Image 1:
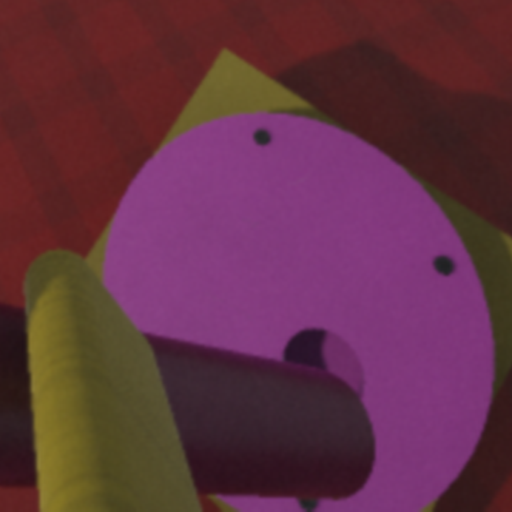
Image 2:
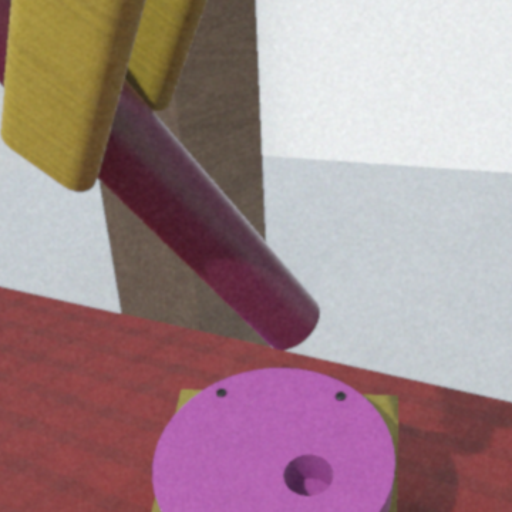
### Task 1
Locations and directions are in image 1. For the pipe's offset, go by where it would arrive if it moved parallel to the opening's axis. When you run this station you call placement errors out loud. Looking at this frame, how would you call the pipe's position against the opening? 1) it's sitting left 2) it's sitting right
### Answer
1
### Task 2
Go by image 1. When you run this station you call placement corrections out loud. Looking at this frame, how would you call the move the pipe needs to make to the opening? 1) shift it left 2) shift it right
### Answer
2
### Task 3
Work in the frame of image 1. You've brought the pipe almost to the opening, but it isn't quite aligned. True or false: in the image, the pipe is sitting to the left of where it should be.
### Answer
True
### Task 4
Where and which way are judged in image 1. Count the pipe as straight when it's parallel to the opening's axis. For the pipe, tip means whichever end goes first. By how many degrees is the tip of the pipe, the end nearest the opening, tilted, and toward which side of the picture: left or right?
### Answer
27° to the right
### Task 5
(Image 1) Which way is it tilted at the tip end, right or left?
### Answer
right
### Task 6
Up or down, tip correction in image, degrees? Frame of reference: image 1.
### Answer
Up 10°
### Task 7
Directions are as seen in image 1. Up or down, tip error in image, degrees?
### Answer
Down 10°
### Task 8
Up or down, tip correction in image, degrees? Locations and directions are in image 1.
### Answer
Up 10°
